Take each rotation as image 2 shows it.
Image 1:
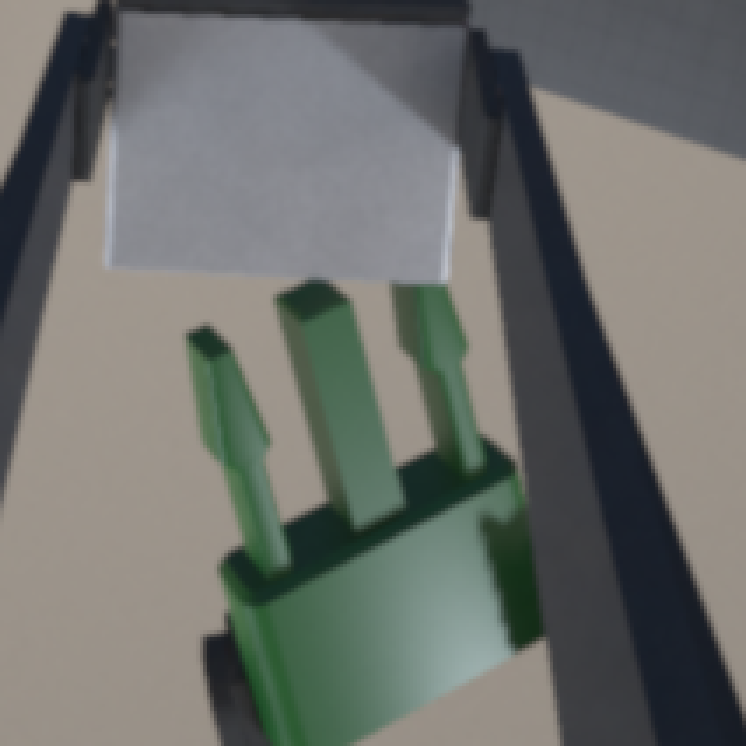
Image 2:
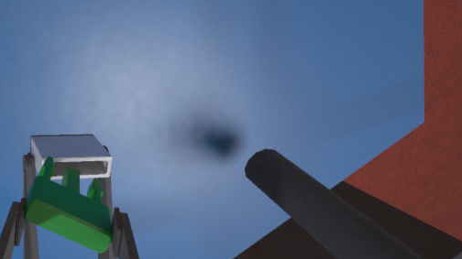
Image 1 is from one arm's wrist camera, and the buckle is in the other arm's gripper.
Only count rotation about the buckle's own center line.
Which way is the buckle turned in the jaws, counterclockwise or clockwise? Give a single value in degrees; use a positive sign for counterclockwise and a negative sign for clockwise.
-21
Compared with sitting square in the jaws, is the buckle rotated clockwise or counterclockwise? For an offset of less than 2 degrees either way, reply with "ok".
Clockwise
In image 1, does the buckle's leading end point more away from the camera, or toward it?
Toward
